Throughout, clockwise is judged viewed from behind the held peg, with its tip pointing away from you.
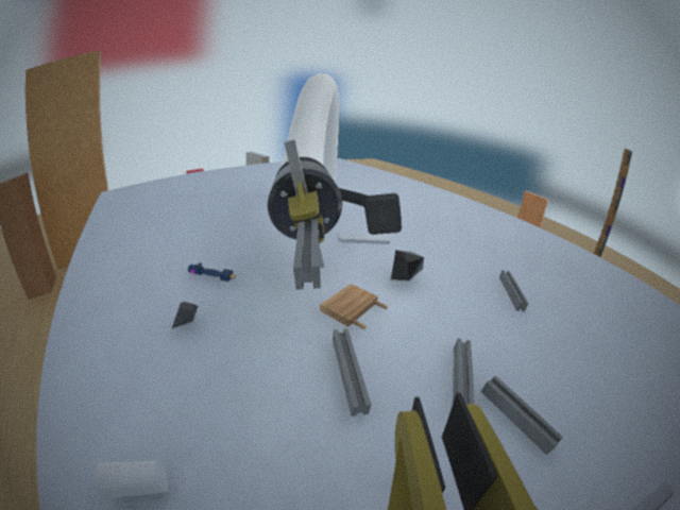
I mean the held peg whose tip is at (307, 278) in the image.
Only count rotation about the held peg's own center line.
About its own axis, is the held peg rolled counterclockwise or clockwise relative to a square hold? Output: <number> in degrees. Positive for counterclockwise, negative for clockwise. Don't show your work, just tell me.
8.9
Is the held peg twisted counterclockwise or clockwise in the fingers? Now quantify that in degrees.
8.9° counterclockwise
